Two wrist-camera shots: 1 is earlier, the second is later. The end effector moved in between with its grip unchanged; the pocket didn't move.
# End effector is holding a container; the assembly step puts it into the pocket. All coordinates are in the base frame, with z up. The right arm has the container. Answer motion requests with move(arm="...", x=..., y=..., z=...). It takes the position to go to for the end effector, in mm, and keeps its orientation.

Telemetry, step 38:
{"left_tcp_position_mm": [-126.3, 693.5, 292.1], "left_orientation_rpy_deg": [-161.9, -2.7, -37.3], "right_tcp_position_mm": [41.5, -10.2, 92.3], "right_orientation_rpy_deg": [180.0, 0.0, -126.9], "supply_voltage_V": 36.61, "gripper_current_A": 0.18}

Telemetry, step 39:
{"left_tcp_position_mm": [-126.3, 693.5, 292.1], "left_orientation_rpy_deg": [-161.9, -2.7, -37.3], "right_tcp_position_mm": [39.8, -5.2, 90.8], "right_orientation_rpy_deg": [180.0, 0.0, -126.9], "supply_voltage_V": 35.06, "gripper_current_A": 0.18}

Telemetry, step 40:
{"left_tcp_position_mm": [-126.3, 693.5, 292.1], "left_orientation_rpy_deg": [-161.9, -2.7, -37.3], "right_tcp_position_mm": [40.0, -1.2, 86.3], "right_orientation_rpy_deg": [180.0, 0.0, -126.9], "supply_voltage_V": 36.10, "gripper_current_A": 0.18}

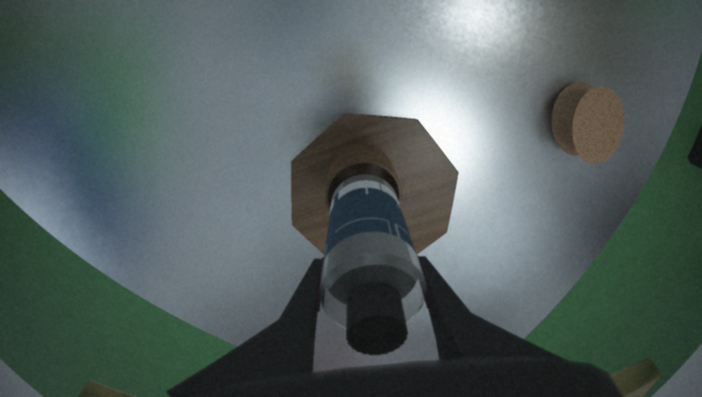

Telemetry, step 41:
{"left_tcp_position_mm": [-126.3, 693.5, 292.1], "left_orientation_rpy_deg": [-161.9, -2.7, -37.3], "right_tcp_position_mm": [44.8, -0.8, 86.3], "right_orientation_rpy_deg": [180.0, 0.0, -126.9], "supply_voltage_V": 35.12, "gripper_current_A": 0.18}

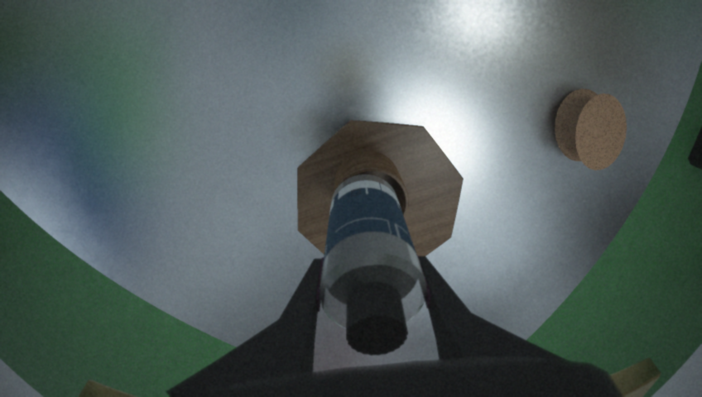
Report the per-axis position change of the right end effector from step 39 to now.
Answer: [5.0, 4.4, -4.5]

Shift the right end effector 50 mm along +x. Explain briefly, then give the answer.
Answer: Now at [44.8, -0.8, 86.3]
Move by [50.0, 0.0, 0.0]
x: 44.8 + 50.0 = 94.8
y: -0.8 + 0.0 = -0.8
z: 86.3 + 0.0 = 86.3
Answer: move(arm="right", x=94.8, y=-0.8, z=86.3)
